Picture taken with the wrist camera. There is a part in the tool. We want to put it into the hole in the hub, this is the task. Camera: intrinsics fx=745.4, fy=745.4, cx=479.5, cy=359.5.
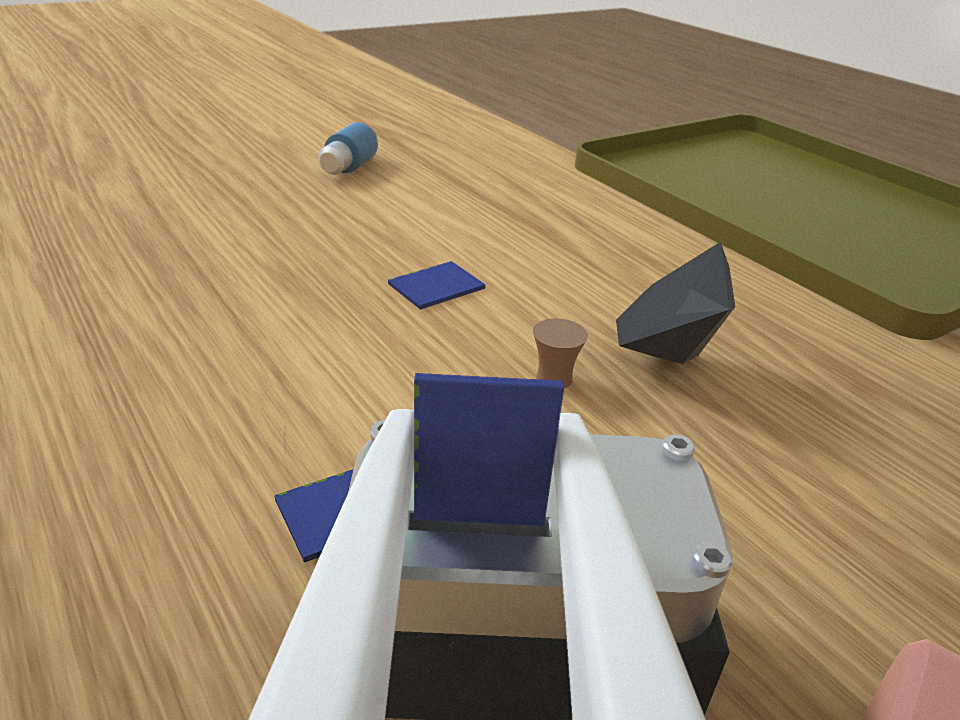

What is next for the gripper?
It's lined up and straight, so guide it straight in.

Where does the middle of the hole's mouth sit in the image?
(479, 523)

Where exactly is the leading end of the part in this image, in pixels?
(479, 519)

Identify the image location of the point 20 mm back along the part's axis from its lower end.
(485, 436)

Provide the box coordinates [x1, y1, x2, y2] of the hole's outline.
[407, 511, 550, 535]

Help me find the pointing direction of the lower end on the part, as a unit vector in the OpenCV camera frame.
[-0.05, 0.82, 0.57]

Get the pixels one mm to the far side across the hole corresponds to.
4.0

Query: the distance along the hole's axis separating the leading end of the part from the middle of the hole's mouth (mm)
1.1 mm

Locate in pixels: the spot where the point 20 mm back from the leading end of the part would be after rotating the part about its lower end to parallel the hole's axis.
(485, 436)

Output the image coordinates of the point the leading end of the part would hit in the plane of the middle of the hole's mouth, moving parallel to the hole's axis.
(478, 523)
